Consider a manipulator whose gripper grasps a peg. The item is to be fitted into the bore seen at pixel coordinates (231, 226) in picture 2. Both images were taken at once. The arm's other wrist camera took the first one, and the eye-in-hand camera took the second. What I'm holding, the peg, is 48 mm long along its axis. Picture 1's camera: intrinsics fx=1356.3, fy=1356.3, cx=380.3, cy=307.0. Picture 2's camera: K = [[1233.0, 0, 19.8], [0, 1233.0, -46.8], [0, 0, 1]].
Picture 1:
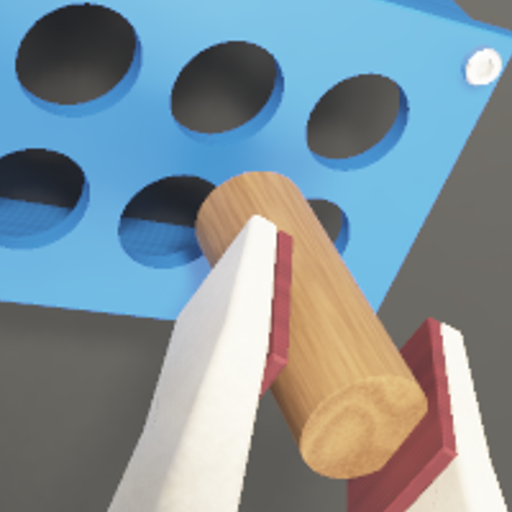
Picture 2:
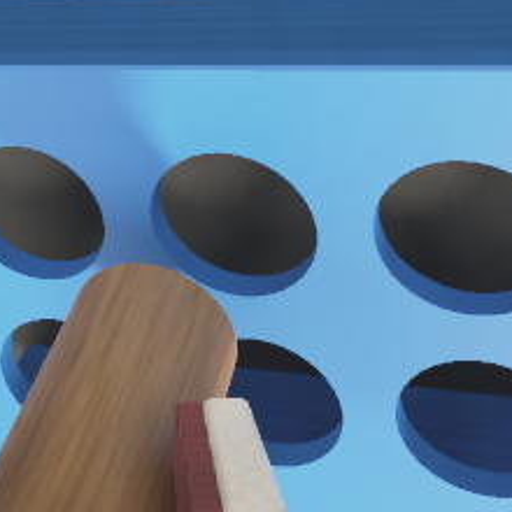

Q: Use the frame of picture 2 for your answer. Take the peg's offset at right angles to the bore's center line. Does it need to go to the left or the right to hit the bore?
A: right
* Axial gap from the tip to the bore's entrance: 8.7 mm
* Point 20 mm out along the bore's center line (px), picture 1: (213, 298)
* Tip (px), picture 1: (251, 219)
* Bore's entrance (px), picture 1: (173, 222)

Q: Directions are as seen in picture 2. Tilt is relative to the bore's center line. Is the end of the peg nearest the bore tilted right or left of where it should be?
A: left

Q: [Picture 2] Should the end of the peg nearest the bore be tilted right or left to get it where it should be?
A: right
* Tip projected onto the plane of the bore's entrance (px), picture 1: (233, 189)
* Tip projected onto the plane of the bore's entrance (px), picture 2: (176, 282)

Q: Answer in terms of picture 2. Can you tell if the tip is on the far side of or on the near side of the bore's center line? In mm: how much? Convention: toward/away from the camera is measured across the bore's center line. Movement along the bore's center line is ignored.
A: 10.3 mm to the far side
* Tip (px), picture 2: (153, 333)
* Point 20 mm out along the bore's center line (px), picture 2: (179, 351)
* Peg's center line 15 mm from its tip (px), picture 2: (112, 437)

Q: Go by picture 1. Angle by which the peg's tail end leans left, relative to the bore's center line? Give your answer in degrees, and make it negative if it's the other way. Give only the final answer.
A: +1

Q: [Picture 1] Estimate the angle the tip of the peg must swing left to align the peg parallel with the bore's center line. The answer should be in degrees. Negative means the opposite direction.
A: +1
